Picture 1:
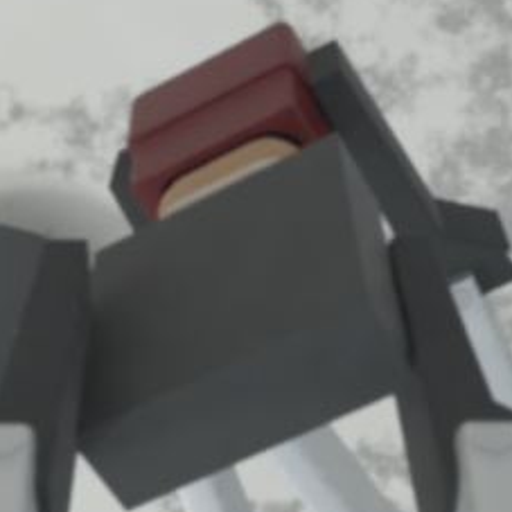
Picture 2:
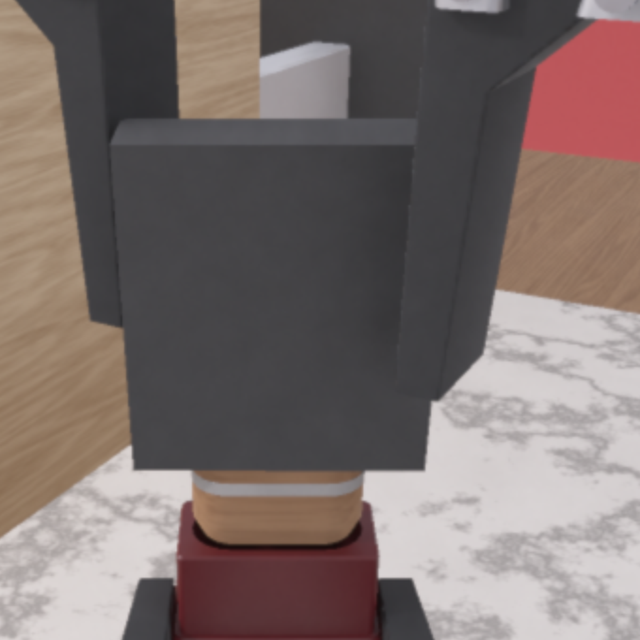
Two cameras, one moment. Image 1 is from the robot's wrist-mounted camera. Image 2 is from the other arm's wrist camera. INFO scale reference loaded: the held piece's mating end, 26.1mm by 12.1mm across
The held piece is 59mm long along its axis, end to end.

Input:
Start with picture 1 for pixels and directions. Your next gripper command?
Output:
It's lined up and straight, so slide it straight in.
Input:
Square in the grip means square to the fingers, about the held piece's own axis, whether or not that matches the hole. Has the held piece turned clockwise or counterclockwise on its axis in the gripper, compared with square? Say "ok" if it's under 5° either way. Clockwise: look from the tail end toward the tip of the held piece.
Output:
counterclockwise
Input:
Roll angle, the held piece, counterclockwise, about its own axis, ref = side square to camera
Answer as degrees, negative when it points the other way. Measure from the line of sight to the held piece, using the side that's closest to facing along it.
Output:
+28
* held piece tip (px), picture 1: (234, 185)
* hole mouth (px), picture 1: (234, 184)
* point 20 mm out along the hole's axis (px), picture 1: (236, 247)
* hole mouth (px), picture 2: (277, 527)
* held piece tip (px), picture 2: (277, 524)
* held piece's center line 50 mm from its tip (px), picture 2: (281, 201)
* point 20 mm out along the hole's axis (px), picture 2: (278, 412)
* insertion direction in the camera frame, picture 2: [0.00, 0.83, 0.56]
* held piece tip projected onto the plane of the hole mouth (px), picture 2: (277, 527)
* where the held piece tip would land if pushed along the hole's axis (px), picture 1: (234, 184)
